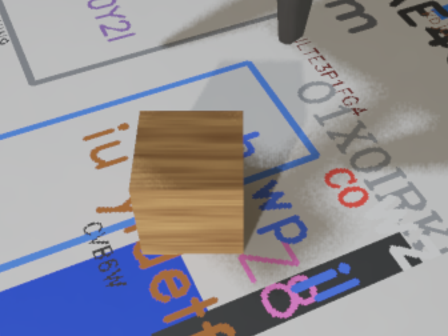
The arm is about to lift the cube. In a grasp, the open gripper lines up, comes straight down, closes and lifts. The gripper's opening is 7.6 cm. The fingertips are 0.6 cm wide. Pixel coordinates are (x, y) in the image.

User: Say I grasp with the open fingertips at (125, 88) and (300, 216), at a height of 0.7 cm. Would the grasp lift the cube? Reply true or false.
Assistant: false
